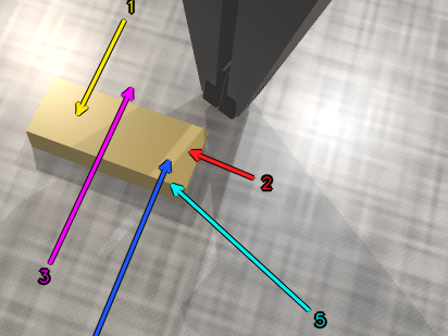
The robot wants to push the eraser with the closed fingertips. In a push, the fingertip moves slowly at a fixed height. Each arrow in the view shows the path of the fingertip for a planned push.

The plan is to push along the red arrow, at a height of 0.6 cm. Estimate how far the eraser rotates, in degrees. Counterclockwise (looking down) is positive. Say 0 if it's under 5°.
0
